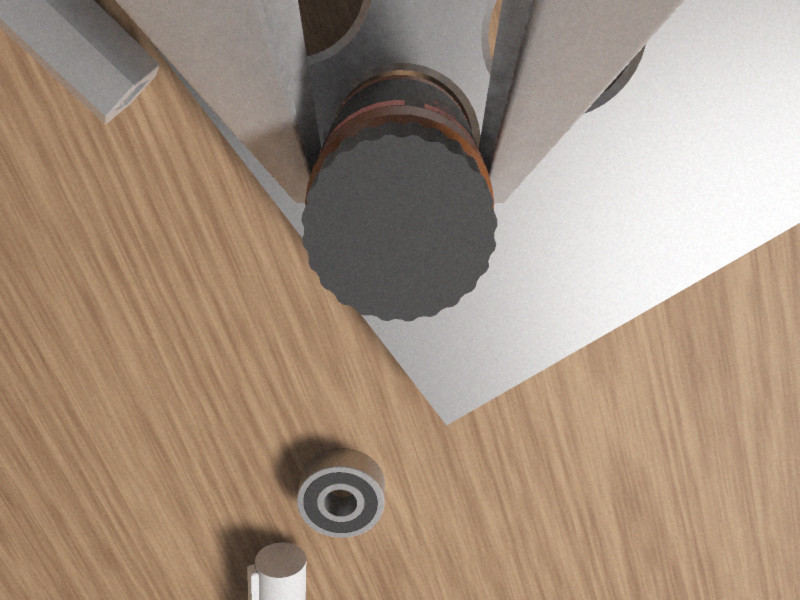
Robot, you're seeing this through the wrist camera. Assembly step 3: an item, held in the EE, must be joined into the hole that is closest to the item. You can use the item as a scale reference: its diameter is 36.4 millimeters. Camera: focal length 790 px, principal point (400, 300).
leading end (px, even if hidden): (400, 146)
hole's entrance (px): (401, 144)
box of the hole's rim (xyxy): [330, 71, 472, 213]
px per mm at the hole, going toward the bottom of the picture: 3.8
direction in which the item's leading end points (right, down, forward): [0.00, -0.39, 0.92]
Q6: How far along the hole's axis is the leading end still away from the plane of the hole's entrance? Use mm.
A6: Hard to tell from nearly end-on: probably 0 to 19 mm. A look from the side would help.
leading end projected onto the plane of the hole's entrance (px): (400, 143)
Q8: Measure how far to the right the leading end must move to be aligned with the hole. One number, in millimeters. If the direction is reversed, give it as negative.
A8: 0.4
